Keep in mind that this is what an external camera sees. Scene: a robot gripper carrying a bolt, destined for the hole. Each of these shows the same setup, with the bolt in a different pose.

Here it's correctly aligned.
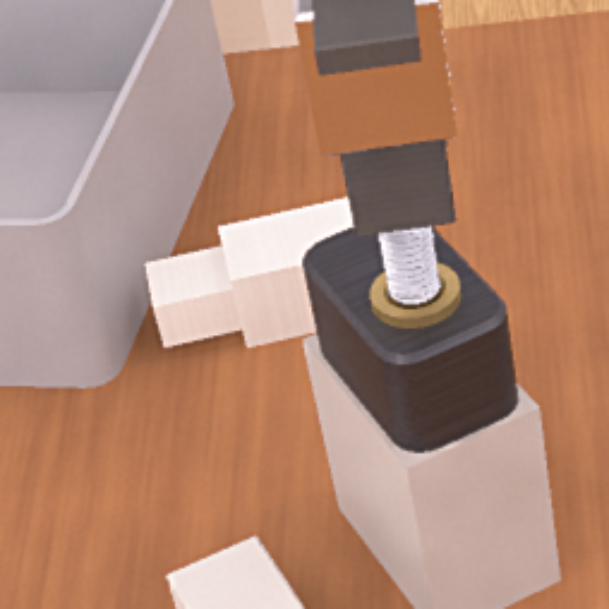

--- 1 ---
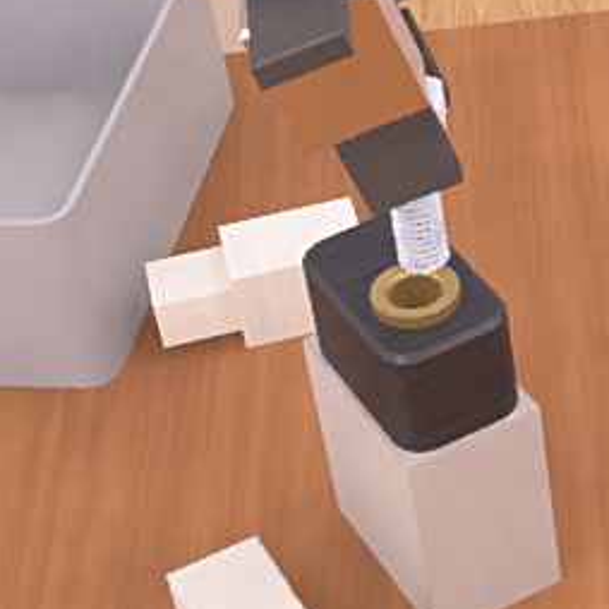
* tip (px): (424,257)
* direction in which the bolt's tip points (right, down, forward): [0.12, 0.72, 0.68]

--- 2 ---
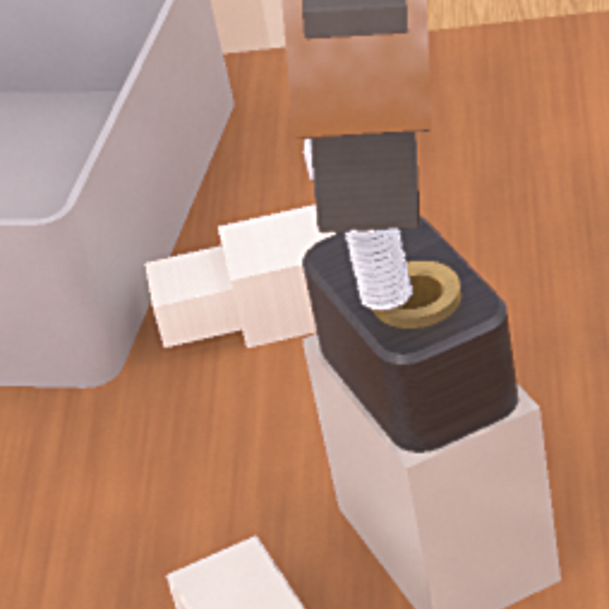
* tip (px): (386,295)
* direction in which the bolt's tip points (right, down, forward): [0.16, 0.74, 0.66]

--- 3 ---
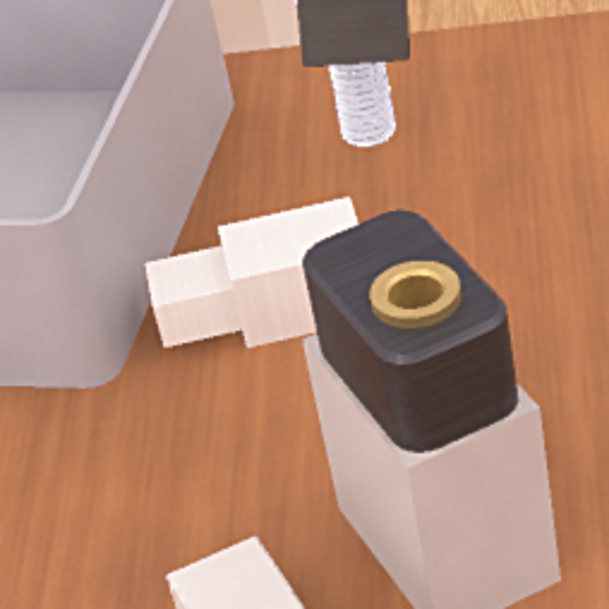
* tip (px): (368,130)
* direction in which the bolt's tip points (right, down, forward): [0.12, 0.69, 0.71]

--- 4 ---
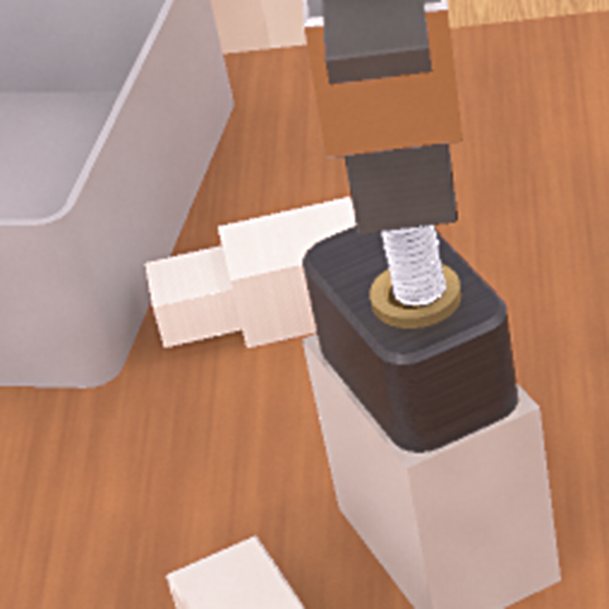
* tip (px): (420,290)
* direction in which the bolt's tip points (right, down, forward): [0.15, 0.75, 0.65]

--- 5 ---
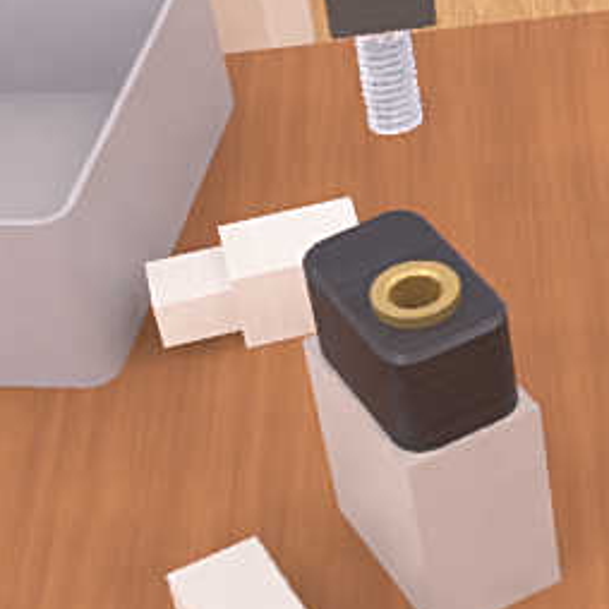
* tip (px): (395,122)
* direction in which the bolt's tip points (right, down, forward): [0.12, 0.81, 0.57]

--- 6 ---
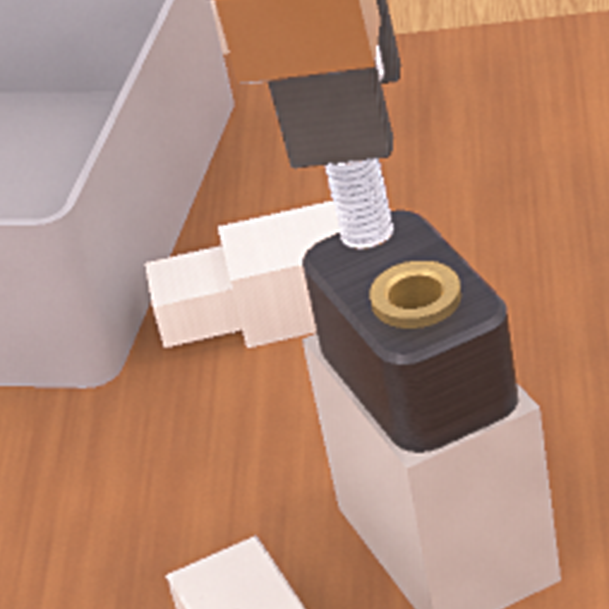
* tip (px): (367,234)
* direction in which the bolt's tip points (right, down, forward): [0.16, 0.78, 0.61]

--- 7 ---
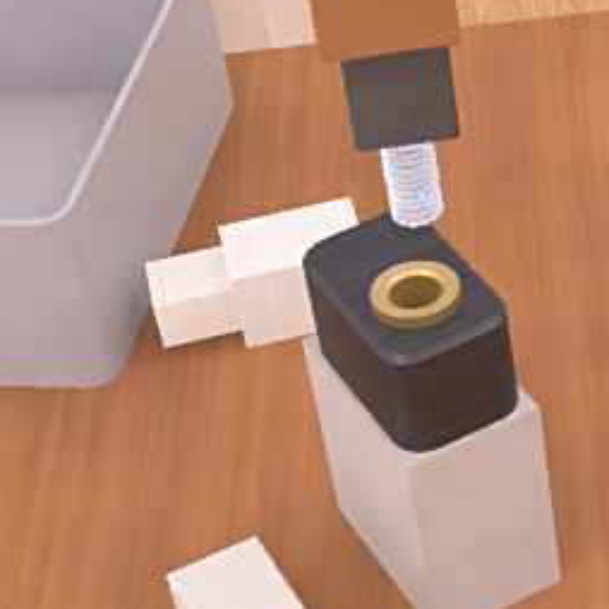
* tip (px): (417,211)
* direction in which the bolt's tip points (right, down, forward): [0.12, 0.72, 0.68]
